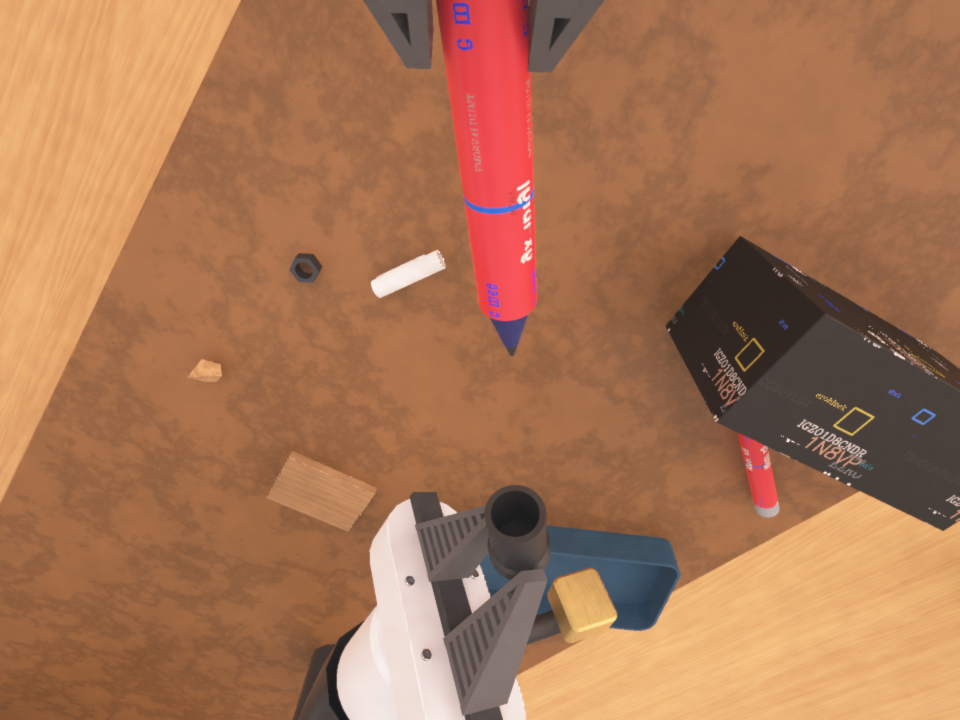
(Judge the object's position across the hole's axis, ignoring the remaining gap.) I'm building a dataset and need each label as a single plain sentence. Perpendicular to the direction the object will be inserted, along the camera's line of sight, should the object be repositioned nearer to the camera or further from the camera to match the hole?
It should be repositioned nearer to the camera.

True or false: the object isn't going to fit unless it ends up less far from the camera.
True

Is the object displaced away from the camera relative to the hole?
Yes

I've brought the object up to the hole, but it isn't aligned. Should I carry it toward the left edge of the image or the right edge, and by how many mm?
The left edge, 4.5 mm

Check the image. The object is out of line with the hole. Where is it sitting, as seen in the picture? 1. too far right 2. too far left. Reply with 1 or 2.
1
